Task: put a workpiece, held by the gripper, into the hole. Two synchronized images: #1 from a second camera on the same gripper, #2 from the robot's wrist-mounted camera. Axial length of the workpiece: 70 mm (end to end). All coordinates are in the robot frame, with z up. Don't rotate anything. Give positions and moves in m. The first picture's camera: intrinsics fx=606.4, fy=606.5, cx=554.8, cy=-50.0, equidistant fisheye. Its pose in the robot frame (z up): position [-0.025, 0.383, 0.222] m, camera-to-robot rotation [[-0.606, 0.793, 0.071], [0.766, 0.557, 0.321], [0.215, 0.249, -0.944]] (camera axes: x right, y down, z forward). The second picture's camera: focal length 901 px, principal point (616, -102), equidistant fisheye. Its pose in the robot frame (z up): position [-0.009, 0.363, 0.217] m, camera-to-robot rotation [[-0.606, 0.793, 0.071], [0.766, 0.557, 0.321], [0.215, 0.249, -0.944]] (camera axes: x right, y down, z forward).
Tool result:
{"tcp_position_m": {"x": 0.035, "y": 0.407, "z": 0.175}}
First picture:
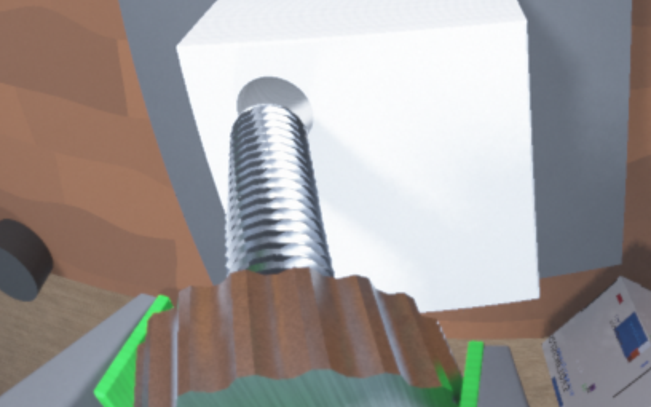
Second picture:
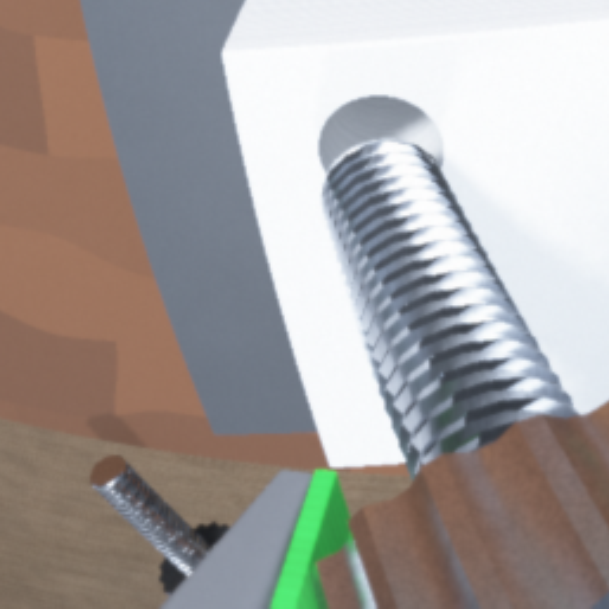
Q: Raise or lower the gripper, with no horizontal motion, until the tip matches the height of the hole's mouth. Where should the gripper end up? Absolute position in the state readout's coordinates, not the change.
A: {"x": 0.035, "y": 0.407, "z": 0.168}
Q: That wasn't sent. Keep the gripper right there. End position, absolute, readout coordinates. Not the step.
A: {"x": 0.035, "y": 0.407, "z": 0.175}
